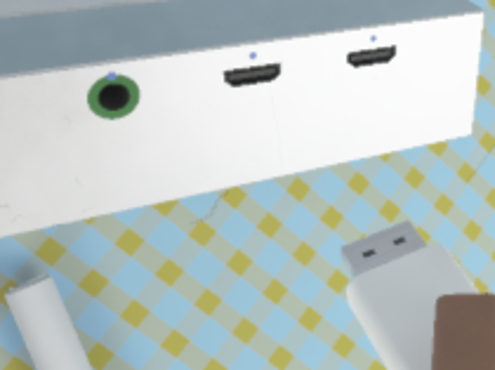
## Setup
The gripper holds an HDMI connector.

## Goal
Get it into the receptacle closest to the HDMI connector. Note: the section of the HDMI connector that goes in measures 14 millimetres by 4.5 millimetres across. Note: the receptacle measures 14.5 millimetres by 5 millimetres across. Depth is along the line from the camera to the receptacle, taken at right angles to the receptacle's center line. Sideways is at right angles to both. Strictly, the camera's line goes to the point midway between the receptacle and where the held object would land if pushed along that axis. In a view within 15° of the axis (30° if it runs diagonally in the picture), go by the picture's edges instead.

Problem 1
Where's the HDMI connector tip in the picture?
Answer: (374, 240)

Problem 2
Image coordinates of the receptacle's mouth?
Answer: (253, 75)

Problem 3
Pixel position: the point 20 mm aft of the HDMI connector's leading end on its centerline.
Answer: (425, 315)

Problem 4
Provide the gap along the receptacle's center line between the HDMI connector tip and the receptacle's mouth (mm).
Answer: 68.1 mm

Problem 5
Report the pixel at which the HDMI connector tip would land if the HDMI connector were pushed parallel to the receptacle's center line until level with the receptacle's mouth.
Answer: (252, 90)

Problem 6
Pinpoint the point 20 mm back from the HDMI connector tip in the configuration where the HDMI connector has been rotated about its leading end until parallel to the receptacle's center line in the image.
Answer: (426, 304)

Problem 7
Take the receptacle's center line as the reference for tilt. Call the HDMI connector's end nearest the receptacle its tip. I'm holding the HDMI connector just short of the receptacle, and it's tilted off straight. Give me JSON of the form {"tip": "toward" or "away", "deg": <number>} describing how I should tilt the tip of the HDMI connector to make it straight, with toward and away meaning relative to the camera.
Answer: {"tip": "away", "deg": 6}

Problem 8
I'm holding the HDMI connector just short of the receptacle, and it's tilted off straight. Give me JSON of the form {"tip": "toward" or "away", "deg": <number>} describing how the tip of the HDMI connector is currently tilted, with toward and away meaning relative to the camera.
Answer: {"tip": "toward", "deg": 6}

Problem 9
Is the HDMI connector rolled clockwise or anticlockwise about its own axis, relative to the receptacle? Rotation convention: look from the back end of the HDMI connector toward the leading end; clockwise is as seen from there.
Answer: anticlockwise

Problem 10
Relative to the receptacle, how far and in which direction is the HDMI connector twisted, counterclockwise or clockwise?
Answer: It's twisted 9° counterclockwise.

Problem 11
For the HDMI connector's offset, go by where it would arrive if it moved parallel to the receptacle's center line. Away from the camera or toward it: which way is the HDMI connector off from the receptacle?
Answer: away

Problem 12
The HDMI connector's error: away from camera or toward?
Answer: Away from the camera.
